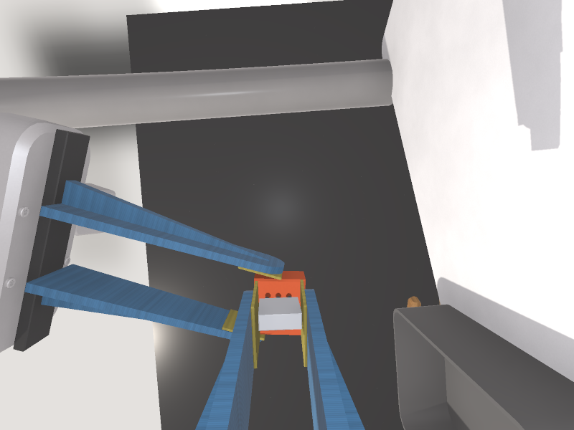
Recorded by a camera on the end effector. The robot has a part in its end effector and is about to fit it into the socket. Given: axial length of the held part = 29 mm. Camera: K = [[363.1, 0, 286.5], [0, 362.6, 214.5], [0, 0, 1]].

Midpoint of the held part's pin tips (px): [278, 298]
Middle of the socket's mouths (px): [278, 295]
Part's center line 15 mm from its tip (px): [279, 309]
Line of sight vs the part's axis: 17.6 deg
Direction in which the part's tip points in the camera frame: [-0.05, -0.08, 1.00]
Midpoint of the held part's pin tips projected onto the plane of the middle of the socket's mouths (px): [278, 289]
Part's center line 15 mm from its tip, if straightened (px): [278, 310]
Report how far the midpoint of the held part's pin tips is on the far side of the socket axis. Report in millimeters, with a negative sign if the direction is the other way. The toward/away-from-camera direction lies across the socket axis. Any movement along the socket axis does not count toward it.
-3.0
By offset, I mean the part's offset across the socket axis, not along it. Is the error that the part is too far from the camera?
No
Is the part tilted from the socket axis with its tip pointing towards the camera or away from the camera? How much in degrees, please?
1.8 deg away
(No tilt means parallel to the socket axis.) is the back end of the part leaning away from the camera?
no
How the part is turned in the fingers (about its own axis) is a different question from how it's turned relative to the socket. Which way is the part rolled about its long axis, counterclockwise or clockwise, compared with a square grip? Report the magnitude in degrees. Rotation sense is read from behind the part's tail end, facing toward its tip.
0.1 deg counterclockwise
